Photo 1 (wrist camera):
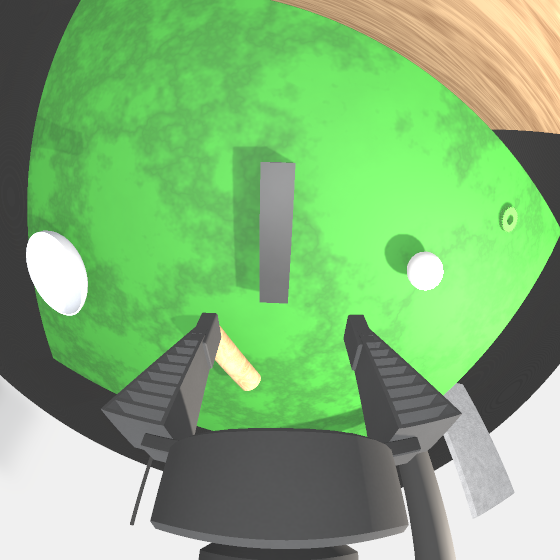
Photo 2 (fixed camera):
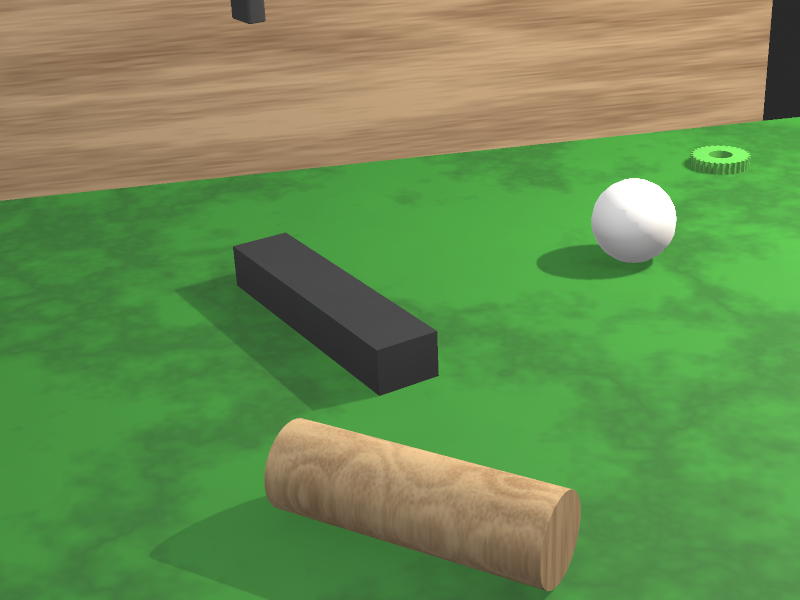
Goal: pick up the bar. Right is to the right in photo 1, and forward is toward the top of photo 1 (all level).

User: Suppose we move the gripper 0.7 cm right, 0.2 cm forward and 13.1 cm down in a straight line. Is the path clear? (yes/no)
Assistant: yes
